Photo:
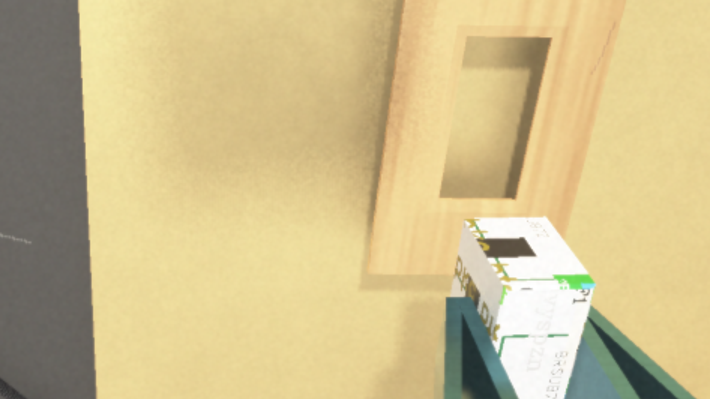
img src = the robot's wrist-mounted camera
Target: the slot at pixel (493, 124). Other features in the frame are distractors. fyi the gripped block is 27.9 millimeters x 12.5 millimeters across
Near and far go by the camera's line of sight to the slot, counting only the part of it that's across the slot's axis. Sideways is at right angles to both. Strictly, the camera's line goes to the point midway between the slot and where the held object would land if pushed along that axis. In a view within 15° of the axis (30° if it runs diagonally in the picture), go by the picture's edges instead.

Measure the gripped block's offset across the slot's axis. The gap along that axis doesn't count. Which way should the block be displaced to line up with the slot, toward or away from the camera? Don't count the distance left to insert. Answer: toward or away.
toward
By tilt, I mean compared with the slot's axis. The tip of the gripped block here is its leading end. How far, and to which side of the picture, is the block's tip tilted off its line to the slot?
2.2° to the left
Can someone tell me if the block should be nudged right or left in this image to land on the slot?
It should be nudged right.
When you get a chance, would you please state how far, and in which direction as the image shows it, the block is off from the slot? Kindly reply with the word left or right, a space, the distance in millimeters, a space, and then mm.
left 14 mm
